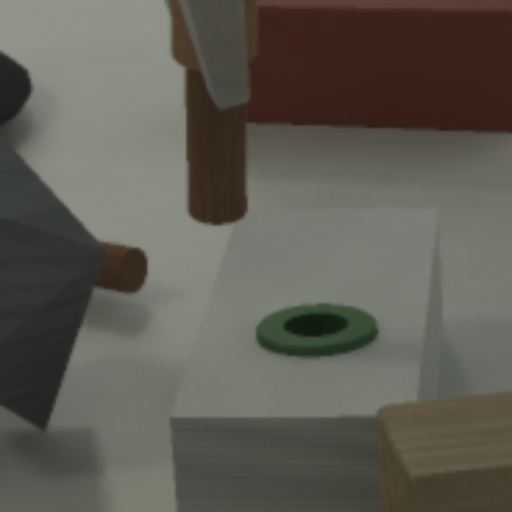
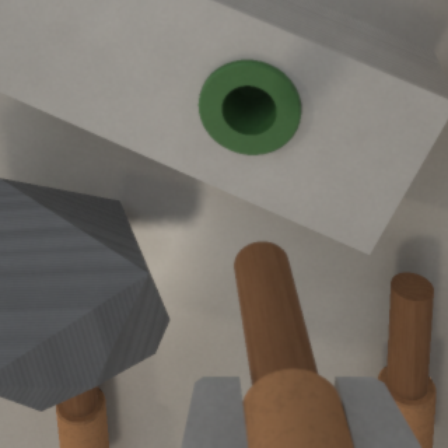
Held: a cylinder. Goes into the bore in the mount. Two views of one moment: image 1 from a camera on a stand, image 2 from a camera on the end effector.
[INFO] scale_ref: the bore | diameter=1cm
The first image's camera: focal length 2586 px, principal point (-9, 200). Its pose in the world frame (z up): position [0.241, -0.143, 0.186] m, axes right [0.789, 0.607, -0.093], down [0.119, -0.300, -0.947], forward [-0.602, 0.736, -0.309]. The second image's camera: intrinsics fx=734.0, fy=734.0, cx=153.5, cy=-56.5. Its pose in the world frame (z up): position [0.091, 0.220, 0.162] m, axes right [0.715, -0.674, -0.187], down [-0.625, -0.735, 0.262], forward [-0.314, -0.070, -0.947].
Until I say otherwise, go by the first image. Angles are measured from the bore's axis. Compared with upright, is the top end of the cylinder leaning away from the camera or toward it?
toward
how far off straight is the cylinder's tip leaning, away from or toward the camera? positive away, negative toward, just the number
+10°
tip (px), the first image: (217, 210)
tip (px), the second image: (261, 264)
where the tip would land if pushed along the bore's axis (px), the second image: (267, 185)
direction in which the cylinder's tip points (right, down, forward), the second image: [0.00, -0.26, 0.96]
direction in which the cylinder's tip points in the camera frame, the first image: [0.06, 0.88, 0.48]
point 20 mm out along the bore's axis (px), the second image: (240, 171)
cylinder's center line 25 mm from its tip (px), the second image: (289, 400)
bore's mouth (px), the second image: (249, 110)
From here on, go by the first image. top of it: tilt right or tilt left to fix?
left
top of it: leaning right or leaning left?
right
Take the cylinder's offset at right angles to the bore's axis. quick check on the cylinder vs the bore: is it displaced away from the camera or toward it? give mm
toward the camera, 7 mm
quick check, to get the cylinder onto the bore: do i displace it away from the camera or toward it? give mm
away from the camera, 7 mm
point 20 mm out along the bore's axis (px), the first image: (308, 202)
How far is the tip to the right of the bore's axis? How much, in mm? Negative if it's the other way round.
-14
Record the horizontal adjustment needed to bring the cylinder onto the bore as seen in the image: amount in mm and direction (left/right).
14 mm right
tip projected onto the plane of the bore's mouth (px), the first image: (227, 347)
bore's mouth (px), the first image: (316, 324)
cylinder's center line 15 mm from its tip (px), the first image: (216, 121)
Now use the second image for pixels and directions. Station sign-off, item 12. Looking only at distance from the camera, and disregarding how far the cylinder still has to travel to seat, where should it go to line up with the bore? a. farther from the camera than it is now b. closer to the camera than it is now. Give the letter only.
b
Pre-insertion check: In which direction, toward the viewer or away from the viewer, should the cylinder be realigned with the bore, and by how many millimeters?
Toward the viewer, 15 mm
